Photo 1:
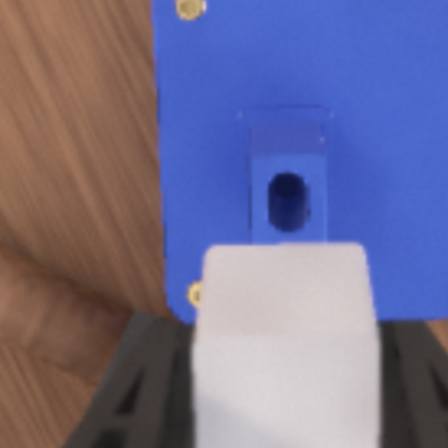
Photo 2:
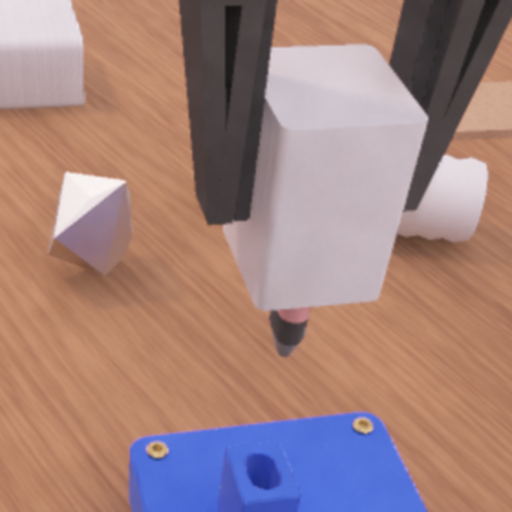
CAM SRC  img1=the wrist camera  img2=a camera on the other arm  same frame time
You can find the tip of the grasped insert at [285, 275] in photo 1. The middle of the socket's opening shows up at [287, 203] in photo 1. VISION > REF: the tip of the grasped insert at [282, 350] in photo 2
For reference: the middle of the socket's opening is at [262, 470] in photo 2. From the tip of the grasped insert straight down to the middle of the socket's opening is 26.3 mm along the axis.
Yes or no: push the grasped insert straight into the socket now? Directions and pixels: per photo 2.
Yes. It's lined up and straight, so guide it straight in.
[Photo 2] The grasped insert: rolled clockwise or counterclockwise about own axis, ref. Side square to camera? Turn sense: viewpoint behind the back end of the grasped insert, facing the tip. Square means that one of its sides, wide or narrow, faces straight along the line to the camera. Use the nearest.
Counterclockwise
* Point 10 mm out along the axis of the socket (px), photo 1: [287, 228]
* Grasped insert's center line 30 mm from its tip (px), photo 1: [286, 388]
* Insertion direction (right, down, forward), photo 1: [0.08, -0.32, 0.94]
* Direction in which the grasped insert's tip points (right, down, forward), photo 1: [0.08, -0.33, 0.94]
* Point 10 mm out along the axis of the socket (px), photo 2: [270, 428]
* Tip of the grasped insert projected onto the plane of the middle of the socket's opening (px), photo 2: [260, 470]
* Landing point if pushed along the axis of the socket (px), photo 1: [284, 203]
